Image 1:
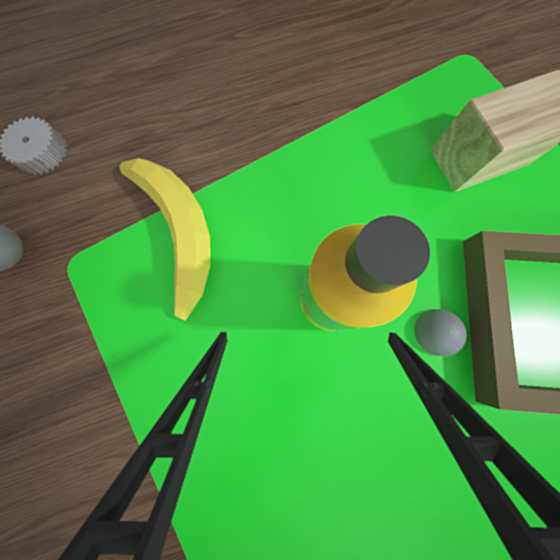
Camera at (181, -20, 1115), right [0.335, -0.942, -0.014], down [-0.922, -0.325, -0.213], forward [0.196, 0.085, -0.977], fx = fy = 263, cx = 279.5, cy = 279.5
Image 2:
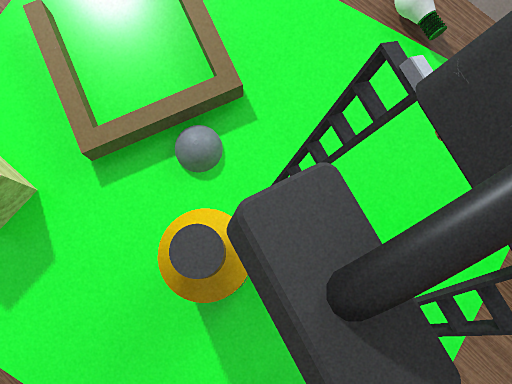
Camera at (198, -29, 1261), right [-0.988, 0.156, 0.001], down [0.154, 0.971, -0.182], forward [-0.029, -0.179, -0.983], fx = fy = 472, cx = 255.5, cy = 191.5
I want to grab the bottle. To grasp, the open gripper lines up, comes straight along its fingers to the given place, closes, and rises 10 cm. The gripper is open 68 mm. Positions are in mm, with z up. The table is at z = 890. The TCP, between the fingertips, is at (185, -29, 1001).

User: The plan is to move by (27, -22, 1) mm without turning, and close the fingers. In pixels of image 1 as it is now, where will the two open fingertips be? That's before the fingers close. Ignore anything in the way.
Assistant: (298, 294) and (455, 294)

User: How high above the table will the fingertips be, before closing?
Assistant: 112 mm

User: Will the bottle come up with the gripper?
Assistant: No
